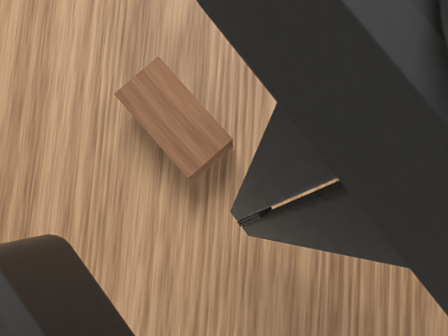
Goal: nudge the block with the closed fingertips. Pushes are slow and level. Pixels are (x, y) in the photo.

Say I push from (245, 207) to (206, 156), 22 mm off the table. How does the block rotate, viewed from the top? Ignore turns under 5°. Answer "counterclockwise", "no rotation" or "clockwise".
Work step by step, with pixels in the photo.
In the photo, it goes mostly up.
The center of mass is at (178, 122).
The push's line passes through the center of mass.
Pushing up, through the center of mass, slides it with almost no turn.
Answer: no rotation
